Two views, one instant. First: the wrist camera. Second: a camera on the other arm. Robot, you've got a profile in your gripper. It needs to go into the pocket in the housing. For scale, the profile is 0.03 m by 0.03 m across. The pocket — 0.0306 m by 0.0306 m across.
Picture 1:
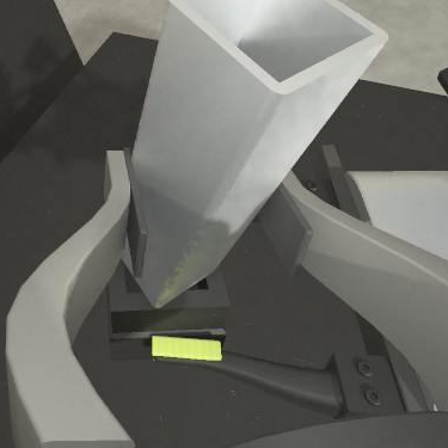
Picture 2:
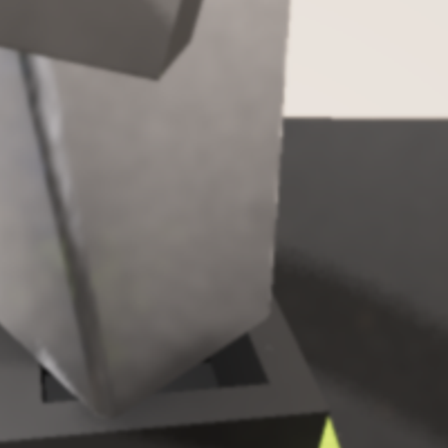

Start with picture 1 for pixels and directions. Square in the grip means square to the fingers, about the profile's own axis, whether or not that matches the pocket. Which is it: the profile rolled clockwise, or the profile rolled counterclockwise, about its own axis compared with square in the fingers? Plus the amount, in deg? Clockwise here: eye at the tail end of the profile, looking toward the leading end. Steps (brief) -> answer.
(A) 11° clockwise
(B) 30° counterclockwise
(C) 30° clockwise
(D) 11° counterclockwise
Across its leading end, its midline runs from (140, 222) to (187, 289)
Square in the fingers, that would run from (157, 218) to (168, 294)
So it's rolled about 30° counterclockwise
Answer: B

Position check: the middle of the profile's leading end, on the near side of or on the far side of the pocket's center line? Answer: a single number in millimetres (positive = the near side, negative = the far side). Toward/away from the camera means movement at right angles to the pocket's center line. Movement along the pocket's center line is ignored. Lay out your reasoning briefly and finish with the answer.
Picture 1: leading end at (162, 254), pocket at (161, 252)
Picture 2: leading end at (127, 310), pocket at (141, 326)
Let g be the gap along the axis, d the offset away from picture 1's camera, and s the offset to the right in picture 1
s ≈ 0.7 mm
In picture 1 it looks -0.4 mm out along the axis: 0.47 g + 0.88 d = -0.4
In picture 2 it looks 2.2 mm out along the axis: 0.82 g - 0.05 d - 0.57 s = 2.2
Solving: g = 3.0 mm, d = -2.1 mm
Answer: 2.1

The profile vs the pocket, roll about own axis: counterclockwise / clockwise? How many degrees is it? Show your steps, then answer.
Across its leading end, its midline runs from (140, 222) to (187, 289)
Matched to the pocket, that would run from (157, 218) to (168, 294)
So it's rolled about 30° counterclockwise
Answer: Counterclockwise, 30°

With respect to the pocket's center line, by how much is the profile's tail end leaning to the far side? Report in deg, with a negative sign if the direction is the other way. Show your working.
Leading end at (162, 254)
50 mm back along its center line: (191, 192)
If it were straight, that would be at (169, 176)
The difference has a component of 11.9 px to the near side
At about 2.62 px/mm, that's 11.9 / 2.62 = 4.5 mm
Its tail end leans asin(4.5 / 50) = 5° that way, so its leading end points to the far side
Answer: -5

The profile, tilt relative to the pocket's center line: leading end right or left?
Left

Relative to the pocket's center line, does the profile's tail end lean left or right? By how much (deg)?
Right, 8°
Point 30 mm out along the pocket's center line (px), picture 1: (164, 210)
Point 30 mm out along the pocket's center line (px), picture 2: (144, 115)
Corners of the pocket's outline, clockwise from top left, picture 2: (33, 278), (219, 266), (270, 383), (42, 403)
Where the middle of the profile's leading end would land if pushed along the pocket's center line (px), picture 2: (127, 328)
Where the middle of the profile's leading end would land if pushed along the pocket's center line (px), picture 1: (162, 258)
